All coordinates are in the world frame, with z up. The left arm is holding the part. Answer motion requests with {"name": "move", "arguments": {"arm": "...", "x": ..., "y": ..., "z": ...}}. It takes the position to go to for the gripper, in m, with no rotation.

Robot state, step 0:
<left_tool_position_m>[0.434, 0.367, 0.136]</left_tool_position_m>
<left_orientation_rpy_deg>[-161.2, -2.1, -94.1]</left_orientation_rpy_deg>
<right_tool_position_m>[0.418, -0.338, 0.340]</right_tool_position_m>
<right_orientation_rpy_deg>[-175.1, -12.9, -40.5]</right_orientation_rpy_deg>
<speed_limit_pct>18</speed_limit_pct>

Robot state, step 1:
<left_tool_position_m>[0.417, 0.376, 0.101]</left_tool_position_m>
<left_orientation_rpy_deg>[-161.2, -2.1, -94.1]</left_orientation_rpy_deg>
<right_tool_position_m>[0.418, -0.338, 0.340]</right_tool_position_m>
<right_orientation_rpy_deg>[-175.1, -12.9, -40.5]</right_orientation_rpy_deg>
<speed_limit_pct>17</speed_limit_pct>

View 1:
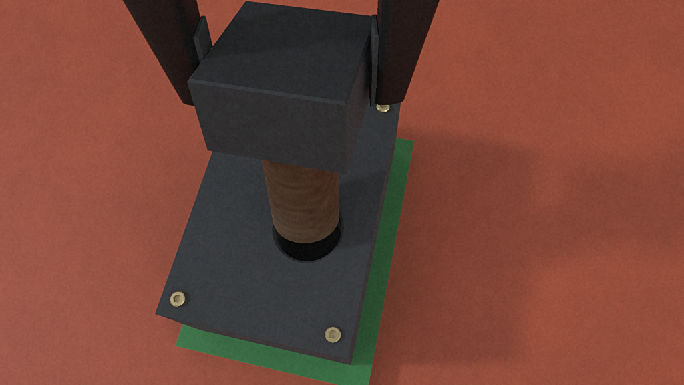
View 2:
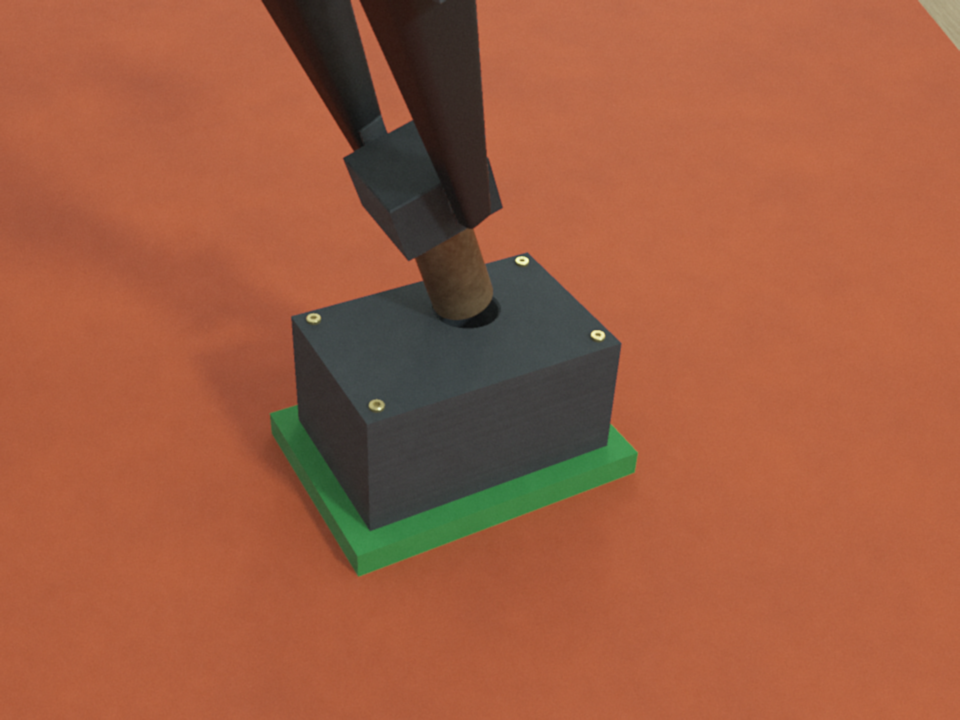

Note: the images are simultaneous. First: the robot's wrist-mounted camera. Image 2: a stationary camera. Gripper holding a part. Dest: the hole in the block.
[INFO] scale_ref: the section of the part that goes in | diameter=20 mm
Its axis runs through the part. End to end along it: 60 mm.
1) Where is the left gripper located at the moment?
[0.417, 0.376, 0.101]

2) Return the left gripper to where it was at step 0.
{"name": "move", "arguments": {"arm": "left", "x": 0.434, "y": 0.367, "z": 0.136}}
